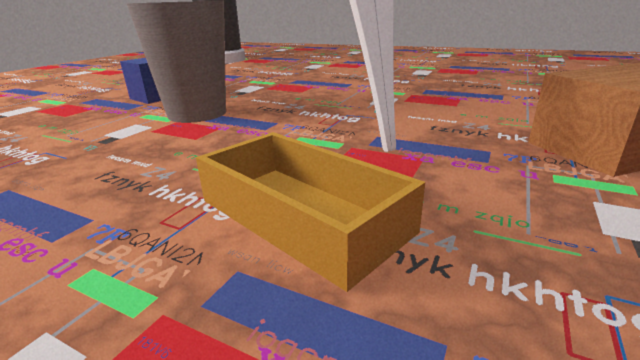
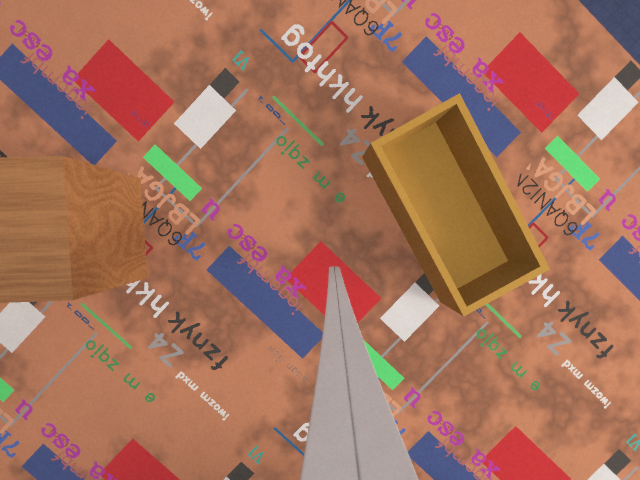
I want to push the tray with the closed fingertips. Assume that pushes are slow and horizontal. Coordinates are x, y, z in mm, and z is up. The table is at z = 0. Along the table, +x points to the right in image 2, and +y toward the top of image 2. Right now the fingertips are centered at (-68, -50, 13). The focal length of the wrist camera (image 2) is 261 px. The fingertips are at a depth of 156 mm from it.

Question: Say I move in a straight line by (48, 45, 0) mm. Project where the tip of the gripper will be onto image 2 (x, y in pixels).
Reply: (415, 194)

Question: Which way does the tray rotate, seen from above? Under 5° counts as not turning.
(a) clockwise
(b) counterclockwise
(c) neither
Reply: a
